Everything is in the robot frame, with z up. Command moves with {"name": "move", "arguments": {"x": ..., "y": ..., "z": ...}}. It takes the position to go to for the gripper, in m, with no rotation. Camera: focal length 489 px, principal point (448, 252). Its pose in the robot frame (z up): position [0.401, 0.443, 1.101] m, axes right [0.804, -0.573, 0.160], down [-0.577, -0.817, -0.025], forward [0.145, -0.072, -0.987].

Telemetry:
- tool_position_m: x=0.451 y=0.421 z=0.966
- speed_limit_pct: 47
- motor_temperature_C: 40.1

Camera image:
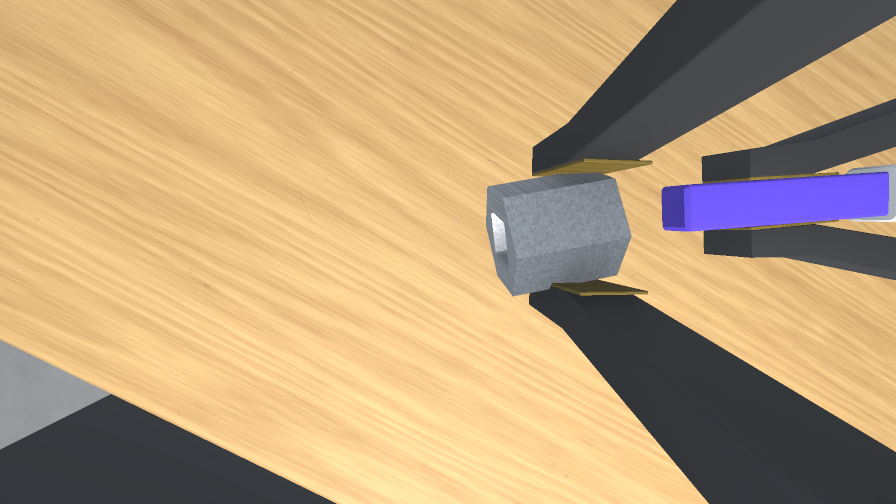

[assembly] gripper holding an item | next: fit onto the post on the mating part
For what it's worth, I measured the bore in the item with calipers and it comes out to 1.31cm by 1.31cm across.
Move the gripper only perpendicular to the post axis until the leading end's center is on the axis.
{"name": "move", "arguments": {"x": 0.452, "y": 0.423, "z": 0.964}}
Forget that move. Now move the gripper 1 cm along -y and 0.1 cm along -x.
{"name": "move", "arguments": {"x": 0.450, "y": 0.411, "z": 0.966}}
